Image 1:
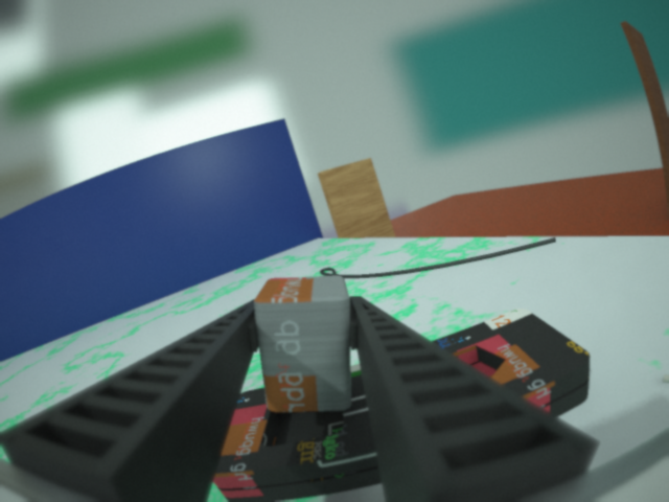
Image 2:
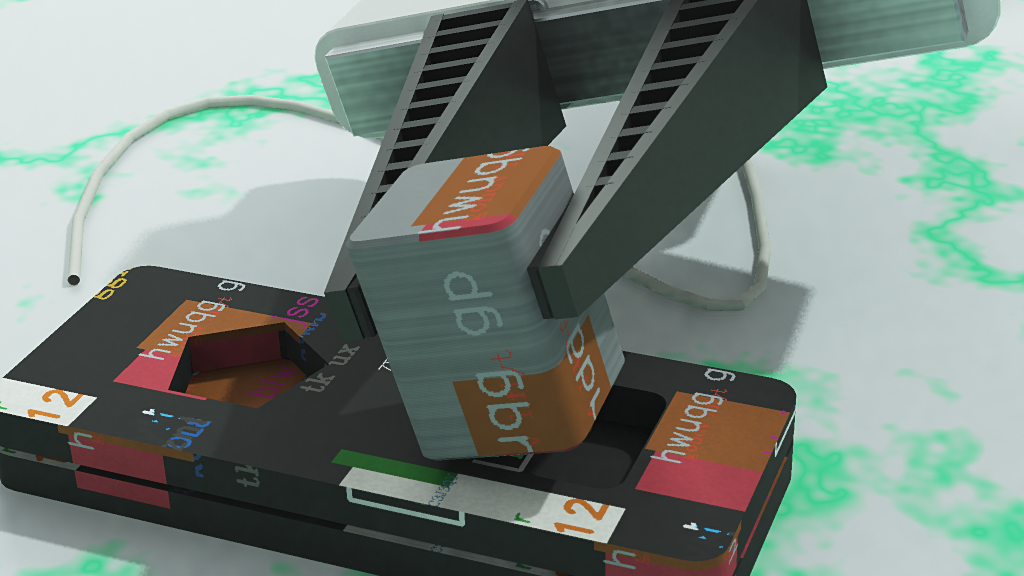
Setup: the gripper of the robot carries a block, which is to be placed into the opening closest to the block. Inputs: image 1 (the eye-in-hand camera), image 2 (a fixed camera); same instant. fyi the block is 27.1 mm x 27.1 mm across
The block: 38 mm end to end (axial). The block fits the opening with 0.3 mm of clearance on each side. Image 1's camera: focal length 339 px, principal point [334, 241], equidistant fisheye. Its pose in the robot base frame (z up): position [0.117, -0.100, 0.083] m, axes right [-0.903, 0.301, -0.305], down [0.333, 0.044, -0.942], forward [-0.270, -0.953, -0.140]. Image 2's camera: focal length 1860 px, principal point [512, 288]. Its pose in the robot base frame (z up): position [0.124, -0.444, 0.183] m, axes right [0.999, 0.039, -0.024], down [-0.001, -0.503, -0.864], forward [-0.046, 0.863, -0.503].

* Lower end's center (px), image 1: [309, 390]
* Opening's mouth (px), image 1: [304, 415]
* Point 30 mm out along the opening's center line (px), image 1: [271, 341]
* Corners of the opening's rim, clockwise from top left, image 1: [273, 400], [342, 384], [343, 432], [259, 448]
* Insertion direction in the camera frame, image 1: [0.31, 0.94, 0.14]
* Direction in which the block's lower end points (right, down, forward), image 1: [0.03, 0.99, 0.13]
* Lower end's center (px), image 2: [526, 409]
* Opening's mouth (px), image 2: [562, 425]
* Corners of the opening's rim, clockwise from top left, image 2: [512, 365], [672, 395], [618, 492], [447, 457]
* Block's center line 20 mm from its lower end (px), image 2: [488, 298]
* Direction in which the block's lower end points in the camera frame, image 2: [0.29, 0.87, 0.41]
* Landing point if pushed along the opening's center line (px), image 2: [527, 440]
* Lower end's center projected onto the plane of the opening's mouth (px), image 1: [315, 403]
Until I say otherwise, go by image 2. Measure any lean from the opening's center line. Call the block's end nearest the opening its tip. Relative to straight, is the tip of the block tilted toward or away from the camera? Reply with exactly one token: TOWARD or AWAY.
TOWARD
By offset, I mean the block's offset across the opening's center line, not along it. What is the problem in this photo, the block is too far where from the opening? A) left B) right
A
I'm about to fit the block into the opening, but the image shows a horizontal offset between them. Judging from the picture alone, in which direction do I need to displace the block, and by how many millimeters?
Right, 6 mm.
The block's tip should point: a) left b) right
a
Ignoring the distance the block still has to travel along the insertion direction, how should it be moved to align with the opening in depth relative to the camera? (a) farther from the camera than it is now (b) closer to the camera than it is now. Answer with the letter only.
a
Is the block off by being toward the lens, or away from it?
Toward the lens, 4 mm.
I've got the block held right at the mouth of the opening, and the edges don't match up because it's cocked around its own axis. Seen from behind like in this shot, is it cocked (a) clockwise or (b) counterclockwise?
b
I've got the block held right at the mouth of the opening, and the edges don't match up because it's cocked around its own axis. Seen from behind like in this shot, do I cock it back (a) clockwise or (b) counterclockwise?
a
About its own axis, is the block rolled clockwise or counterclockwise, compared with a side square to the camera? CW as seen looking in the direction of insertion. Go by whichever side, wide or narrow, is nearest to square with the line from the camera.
Clockwise
